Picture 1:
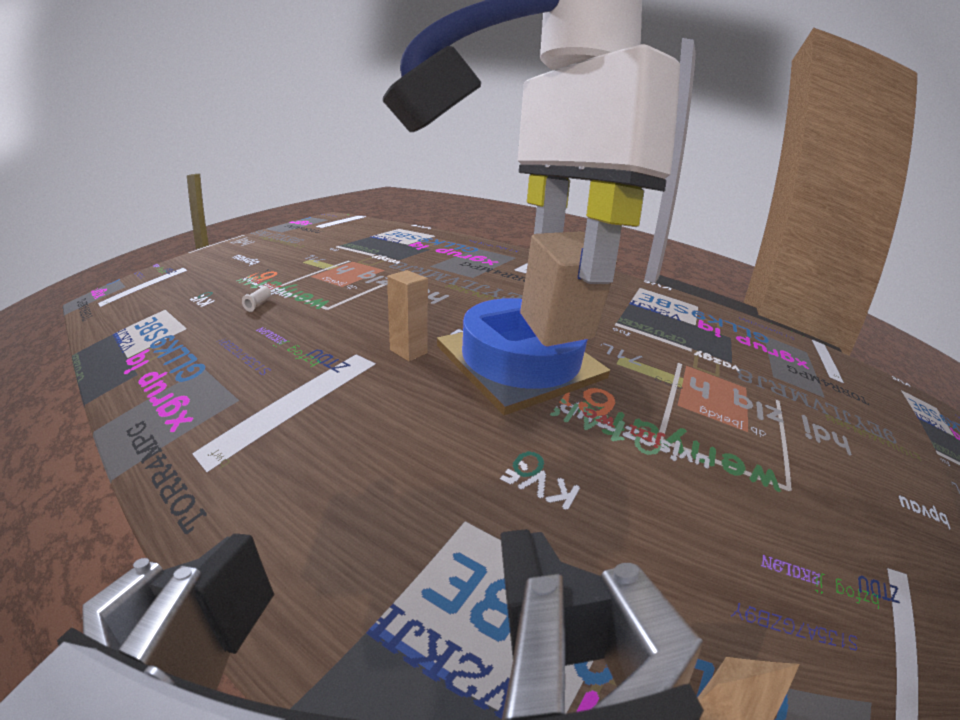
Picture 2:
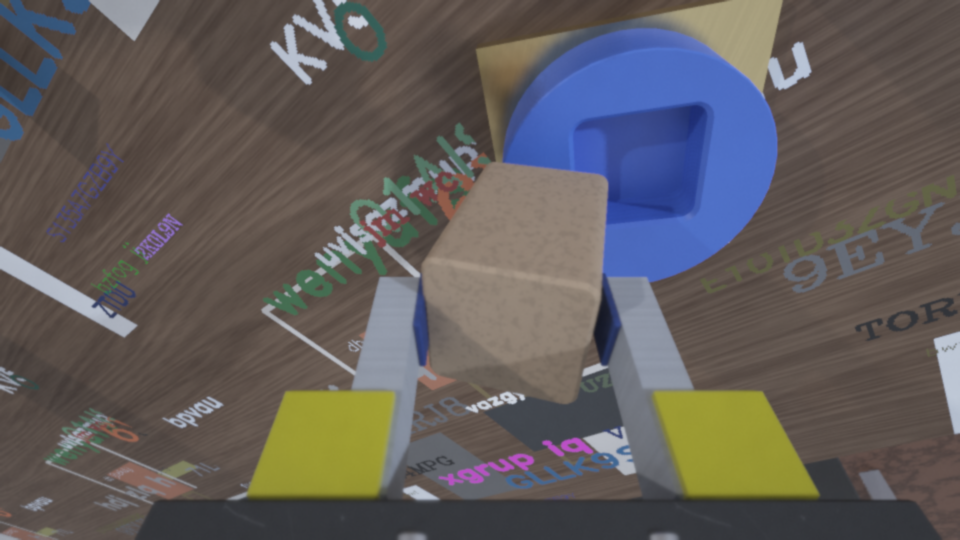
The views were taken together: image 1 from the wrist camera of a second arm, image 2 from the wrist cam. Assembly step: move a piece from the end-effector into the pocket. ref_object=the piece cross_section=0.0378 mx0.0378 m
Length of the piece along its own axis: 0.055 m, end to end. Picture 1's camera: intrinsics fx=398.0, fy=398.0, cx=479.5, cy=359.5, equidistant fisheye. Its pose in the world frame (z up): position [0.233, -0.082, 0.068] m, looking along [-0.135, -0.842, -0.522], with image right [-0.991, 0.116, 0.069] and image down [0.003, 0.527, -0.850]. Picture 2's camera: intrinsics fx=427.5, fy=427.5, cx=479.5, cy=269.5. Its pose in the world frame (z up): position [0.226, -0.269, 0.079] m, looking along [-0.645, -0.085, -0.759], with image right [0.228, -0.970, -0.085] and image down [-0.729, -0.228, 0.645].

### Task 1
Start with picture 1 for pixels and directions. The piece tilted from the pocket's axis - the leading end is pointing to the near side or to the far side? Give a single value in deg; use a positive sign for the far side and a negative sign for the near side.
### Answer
11
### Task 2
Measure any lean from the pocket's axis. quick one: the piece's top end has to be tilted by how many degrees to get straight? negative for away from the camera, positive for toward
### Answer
-11°
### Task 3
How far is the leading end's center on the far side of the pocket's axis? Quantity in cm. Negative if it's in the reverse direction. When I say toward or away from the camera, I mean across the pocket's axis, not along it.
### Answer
-2.07
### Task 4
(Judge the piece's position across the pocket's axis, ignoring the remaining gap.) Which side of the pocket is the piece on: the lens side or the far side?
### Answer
the lens side
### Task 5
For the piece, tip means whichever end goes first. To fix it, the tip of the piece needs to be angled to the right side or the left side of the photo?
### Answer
It needs to be angled to the right side.
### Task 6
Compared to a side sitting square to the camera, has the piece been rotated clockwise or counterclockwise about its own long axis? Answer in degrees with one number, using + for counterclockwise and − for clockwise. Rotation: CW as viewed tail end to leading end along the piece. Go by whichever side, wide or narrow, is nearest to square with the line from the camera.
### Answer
36
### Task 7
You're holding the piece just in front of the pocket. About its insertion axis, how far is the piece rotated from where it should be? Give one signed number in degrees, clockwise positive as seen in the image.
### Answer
+11°
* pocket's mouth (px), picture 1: [518, 323]
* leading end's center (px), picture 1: [557, 324]
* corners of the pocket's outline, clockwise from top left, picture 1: [479, 316], [524, 307], [557, 330], [511, 341]
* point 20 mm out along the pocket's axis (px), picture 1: [521, 296]
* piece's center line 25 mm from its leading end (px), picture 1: [564, 291]
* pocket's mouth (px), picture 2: [637, 174]
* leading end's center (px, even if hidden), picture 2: [539, 221]
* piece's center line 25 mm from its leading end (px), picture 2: [526, 264]
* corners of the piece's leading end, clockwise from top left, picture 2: [487, 162], [606, 176], [586, 274], [485, 257]
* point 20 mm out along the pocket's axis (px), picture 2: [650, 206]
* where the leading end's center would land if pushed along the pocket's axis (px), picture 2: [538, 200]
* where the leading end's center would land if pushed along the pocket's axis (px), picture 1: [553, 342]
